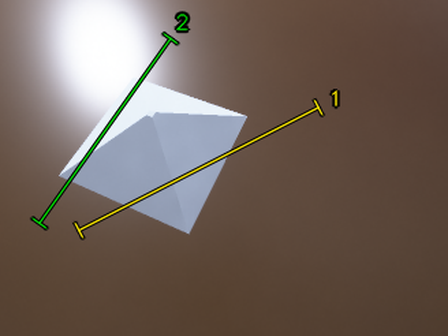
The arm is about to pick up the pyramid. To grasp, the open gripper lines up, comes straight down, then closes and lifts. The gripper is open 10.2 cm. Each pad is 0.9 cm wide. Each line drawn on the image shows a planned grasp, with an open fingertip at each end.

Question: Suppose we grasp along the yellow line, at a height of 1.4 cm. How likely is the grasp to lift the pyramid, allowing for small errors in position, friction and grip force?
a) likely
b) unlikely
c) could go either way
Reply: b
